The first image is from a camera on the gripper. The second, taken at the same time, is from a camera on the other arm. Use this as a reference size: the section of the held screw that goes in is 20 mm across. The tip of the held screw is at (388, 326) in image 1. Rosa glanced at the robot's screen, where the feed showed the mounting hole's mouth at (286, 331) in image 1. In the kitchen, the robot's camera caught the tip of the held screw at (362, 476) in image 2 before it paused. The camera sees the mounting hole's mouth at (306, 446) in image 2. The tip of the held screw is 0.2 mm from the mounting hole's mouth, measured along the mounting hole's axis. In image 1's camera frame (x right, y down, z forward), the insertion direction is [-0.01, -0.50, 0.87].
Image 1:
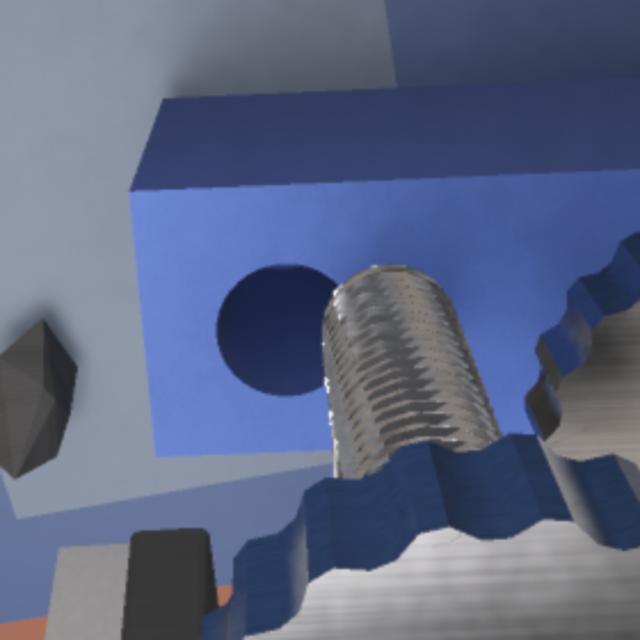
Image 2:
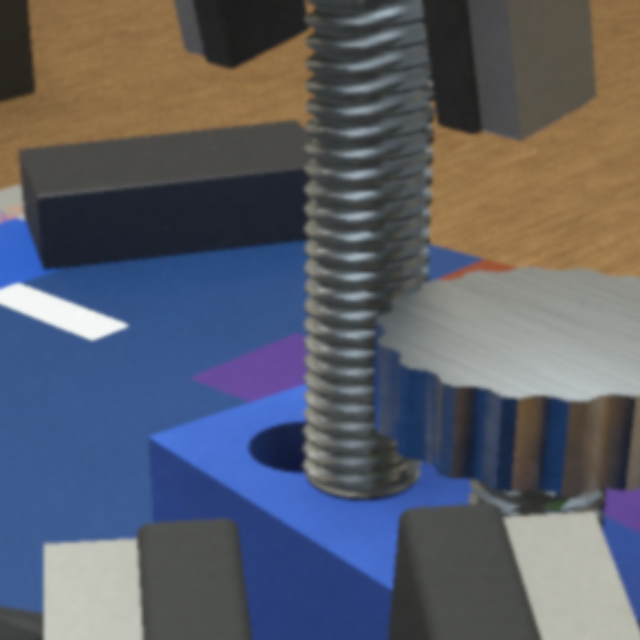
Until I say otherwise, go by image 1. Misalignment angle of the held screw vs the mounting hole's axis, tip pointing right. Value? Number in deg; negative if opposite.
0
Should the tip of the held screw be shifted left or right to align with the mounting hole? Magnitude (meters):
0.0149 m left
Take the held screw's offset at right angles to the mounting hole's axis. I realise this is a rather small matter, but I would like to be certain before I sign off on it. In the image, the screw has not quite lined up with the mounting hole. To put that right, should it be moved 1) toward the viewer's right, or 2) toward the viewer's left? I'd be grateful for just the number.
2
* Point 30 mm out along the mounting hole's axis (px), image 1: (289, 418)
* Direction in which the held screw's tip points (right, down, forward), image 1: [0.00, -0.50, 0.87]
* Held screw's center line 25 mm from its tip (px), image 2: (365, 339)
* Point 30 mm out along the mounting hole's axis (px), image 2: (306, 286)
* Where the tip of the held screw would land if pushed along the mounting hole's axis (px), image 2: (362, 477)
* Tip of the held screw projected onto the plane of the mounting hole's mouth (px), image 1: (388, 326)
